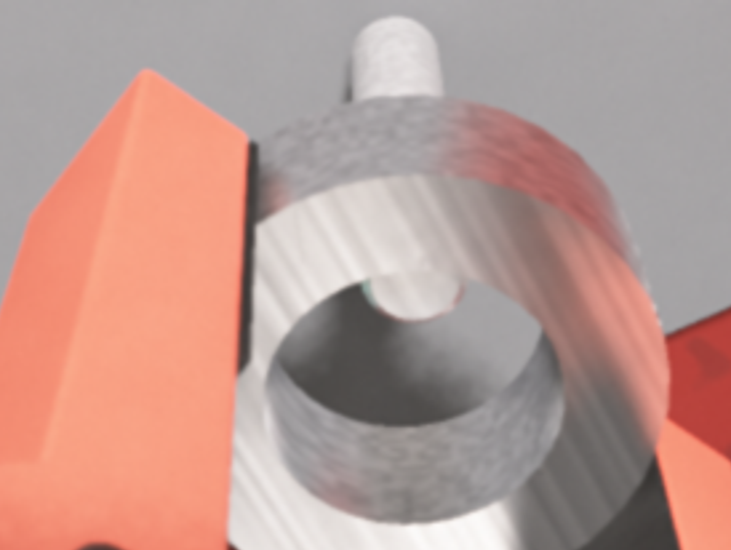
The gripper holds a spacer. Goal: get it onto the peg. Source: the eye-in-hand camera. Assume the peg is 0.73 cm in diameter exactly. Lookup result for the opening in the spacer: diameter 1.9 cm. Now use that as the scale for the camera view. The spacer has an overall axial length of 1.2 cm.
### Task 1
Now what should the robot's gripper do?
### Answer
It's lined up and straight, so guide it straight on.
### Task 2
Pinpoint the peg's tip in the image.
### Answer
[415, 281]
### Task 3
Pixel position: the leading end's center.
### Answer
[404, 309]
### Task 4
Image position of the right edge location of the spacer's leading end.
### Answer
[642, 287]
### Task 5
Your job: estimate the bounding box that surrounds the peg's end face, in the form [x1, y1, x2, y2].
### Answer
[370, 241, 460, 319]
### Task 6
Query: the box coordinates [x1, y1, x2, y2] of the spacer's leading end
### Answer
[170, 94, 642, 502]
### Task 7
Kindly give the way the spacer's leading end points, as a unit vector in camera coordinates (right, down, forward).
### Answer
[0.02, -0.53, 0.85]
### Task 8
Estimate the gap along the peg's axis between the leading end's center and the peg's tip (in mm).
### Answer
2 mm
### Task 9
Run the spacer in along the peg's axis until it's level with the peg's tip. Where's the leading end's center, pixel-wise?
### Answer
[403, 294]
